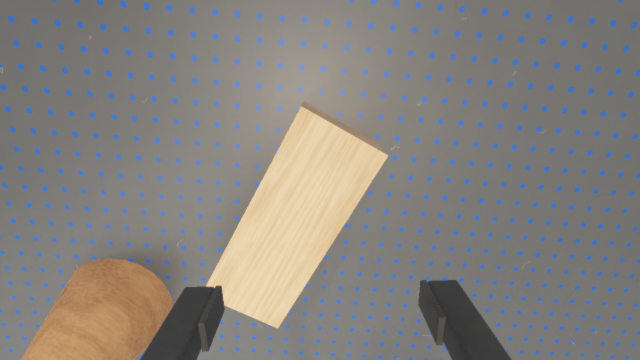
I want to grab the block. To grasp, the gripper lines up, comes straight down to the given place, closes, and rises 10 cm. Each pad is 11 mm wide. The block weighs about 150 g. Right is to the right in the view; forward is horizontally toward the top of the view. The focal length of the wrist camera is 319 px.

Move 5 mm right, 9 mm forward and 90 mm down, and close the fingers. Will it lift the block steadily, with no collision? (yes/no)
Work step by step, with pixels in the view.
Open fingertips: (268, 192) and (384, 189)
Their height above the table: 11 mm
Way in: a finger hits the block at (242, 216).
Answer: no

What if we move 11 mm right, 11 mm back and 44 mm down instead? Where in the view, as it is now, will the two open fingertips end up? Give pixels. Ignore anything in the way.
(270, 259) and (411, 255)

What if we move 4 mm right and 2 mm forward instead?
(234, 293) and (430, 288)

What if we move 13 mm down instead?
(232, 276) and (409, 271)

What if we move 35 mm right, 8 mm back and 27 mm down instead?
(316, 273) and (473, 268)

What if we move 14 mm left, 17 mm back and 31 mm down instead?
(216, 284) and (367, 280)

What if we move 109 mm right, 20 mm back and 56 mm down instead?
(447, 260) and (577, 256)
